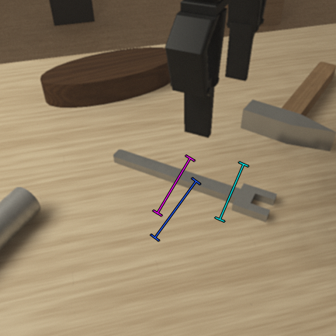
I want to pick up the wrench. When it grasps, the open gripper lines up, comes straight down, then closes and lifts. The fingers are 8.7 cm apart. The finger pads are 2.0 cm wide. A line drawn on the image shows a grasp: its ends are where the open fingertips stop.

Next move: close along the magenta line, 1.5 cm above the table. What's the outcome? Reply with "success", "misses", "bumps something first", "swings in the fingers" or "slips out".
misses
